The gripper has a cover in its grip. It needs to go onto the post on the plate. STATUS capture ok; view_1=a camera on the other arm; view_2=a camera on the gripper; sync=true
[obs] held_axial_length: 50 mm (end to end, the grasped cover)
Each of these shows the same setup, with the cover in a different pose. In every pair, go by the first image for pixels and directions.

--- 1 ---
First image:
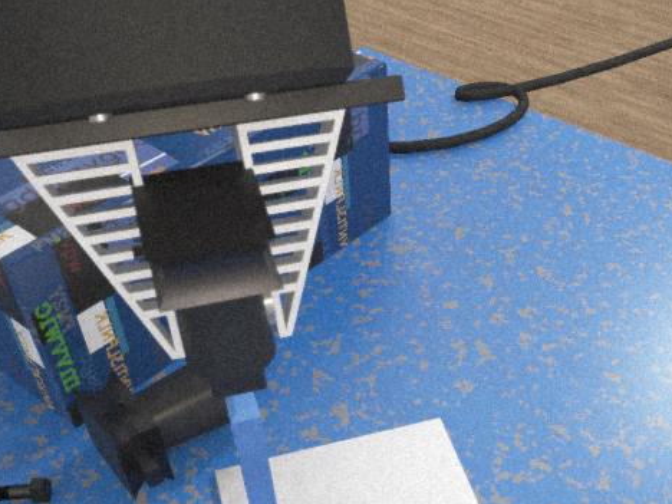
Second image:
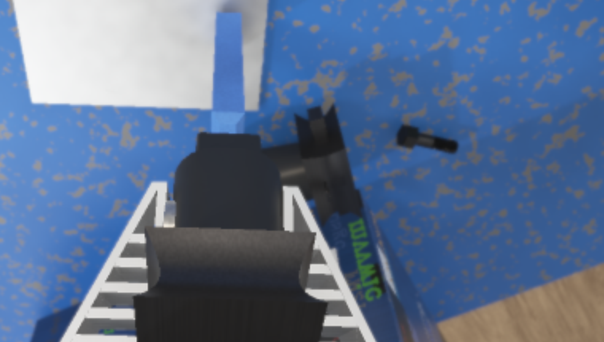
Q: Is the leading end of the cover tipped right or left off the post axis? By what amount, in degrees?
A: 0 deg
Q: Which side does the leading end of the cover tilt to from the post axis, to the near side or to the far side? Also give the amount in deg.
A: 0 deg
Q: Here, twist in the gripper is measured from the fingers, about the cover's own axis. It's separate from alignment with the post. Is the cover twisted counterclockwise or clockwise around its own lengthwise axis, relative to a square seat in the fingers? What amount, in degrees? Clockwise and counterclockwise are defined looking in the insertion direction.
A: 0 deg
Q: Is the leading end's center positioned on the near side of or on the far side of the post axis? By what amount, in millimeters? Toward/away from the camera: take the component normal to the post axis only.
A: 0.0 mm
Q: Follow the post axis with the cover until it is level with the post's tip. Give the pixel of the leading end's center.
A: (240, 397)
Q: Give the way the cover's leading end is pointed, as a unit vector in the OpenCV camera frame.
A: [-0.04, 0.67, 0.74]

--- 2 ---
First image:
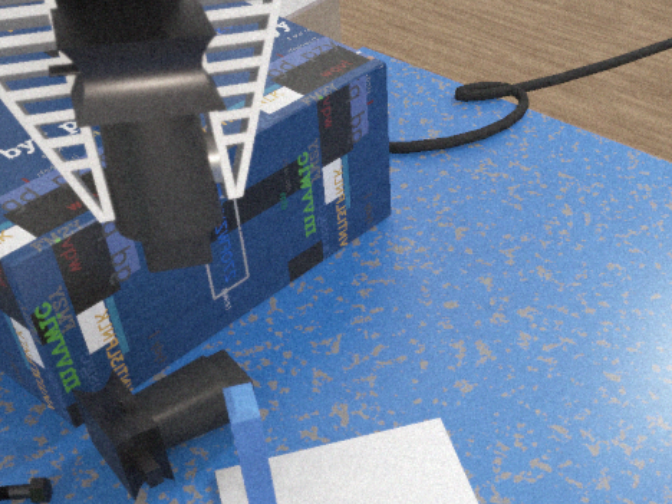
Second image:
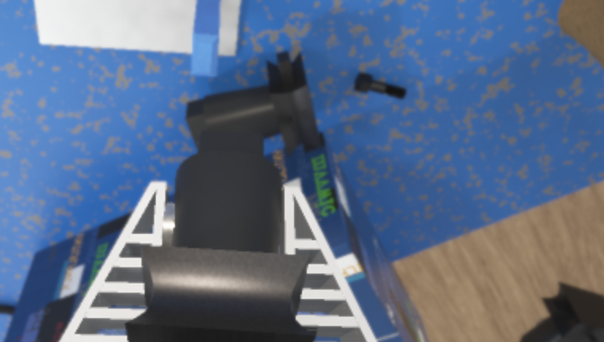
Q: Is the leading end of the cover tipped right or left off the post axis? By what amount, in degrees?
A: left, 2 deg
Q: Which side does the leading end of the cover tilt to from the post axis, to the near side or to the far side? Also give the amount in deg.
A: near side, 7 deg
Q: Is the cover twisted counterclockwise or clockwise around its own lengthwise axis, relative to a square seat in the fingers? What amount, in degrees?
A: 0 deg
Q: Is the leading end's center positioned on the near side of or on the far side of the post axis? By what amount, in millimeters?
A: near side, 1.9 mm
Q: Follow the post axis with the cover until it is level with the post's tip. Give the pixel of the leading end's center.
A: (214, 408)
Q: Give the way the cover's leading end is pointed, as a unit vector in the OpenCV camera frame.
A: [-0.03, 0.76, 0.65]

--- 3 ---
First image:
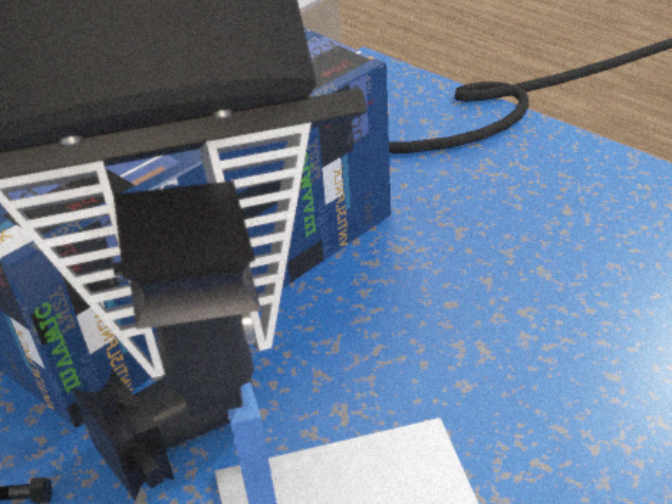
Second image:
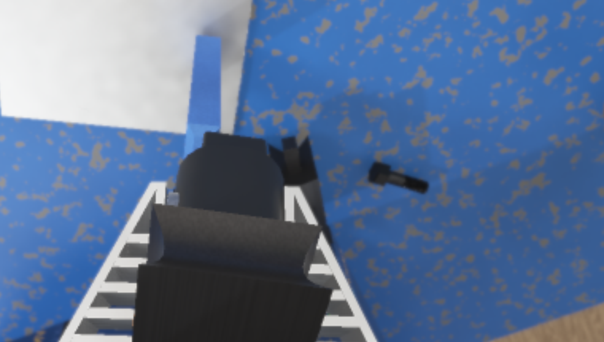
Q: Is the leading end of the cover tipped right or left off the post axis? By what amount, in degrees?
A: left, 2 deg
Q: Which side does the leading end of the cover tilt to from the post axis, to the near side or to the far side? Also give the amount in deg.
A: near side, 1 deg
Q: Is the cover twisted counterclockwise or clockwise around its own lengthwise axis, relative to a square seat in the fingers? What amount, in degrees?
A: clockwise, 6 deg
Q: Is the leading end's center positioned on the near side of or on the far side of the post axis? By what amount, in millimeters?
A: near side, 0.1 mm
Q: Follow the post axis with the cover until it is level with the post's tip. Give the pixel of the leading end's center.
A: (215, 403)
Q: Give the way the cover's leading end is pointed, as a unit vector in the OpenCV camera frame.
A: [-0.07, 0.69, 0.72]

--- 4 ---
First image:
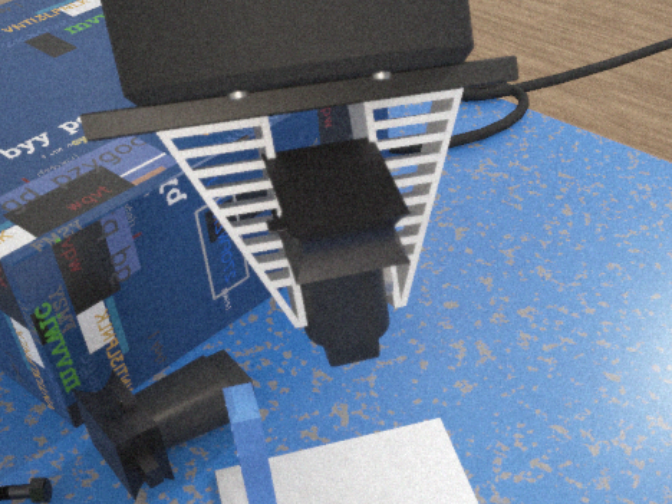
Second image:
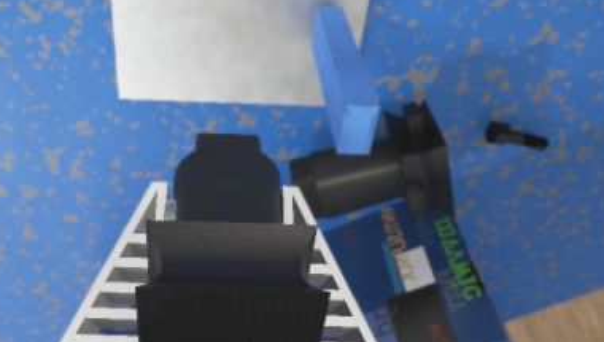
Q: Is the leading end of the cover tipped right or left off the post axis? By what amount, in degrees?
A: 0 deg
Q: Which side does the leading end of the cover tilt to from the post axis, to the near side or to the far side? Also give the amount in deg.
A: far side, 2 deg
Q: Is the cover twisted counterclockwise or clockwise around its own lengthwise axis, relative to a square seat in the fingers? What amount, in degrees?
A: 0 deg
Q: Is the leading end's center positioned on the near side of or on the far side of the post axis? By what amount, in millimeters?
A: far side, 7.4 mm
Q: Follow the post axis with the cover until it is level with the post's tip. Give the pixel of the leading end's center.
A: (348, 364)
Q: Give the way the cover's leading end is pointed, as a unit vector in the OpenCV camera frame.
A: [-0.04, 0.65, 0.76]

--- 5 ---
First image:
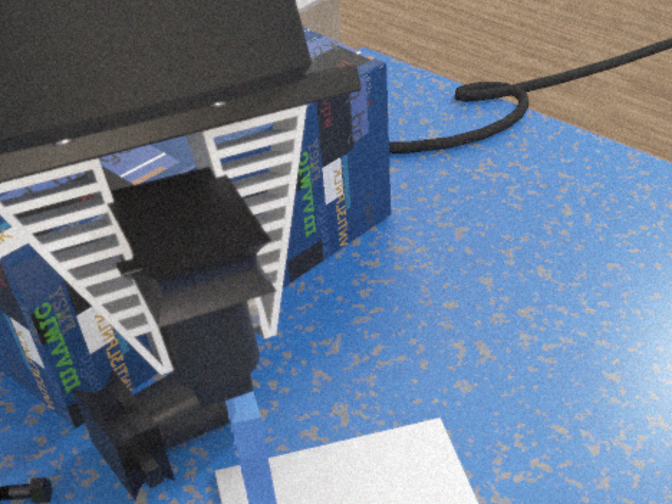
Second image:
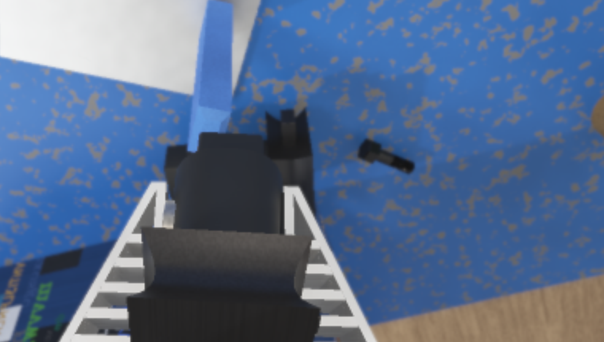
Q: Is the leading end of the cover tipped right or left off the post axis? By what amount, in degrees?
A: left, 2 deg
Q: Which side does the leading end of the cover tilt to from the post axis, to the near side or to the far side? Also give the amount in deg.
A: far side, 2 deg
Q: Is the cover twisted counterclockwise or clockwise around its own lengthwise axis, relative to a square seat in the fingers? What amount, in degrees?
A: 0 deg
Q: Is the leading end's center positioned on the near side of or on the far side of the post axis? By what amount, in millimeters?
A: near side, 0.1 mm
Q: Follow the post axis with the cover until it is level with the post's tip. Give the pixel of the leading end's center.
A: (221, 401)
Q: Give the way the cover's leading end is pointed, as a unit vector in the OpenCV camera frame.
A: [-0.07, 0.66, 0.75]
